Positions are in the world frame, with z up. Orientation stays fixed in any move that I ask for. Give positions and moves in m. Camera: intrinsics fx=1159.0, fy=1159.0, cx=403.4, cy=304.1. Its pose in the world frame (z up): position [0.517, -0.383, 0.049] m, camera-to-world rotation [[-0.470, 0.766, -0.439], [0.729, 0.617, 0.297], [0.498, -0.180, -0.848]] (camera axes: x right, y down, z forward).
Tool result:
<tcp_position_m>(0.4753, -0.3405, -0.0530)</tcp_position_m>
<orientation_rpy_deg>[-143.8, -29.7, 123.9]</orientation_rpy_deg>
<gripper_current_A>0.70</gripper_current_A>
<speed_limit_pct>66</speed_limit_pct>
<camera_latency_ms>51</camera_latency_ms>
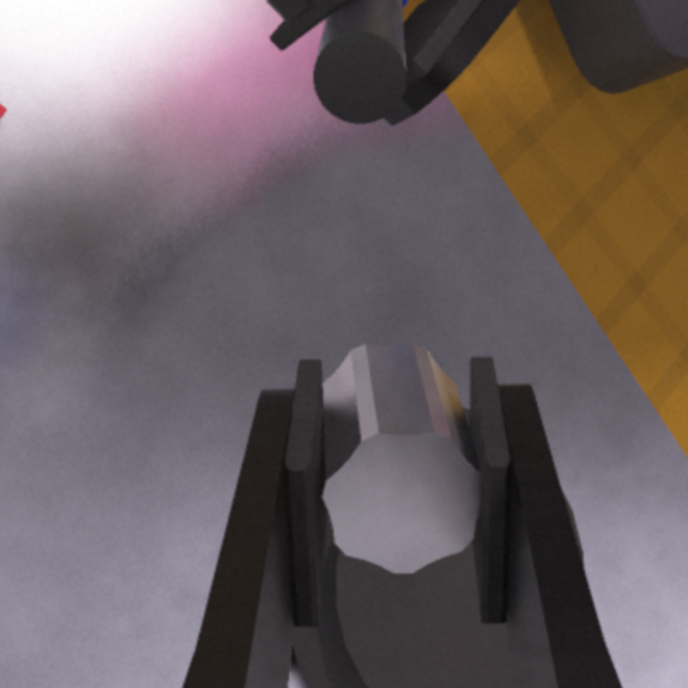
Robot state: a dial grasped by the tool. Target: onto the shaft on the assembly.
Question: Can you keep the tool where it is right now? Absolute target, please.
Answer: (0.4753, -0.3405, -0.0530)
